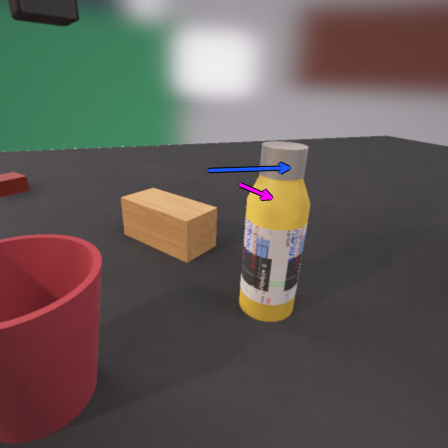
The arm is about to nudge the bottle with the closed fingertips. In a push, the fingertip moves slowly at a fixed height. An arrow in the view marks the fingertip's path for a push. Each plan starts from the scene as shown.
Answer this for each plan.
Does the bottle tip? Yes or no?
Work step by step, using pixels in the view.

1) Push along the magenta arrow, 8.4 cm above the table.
Center of mass: (273, 242)
Path: (240, 184) to (270, 197)
The push is 8.4 cm up, and the edge of the base is 2.1 cm past the center of mass.
Tipping takes table friction over about 0.2, and most tables have more.
Answer: Yes

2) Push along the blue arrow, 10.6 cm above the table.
Center of mass: (273, 242)
Path: (209, 170) to (288, 167)
The push is 10.6 cm up, and the edge of the base is 2.1 cm past the center of mass.
Tipping takes table friction over about 0.2, and most tables have more.
Answer: Yes
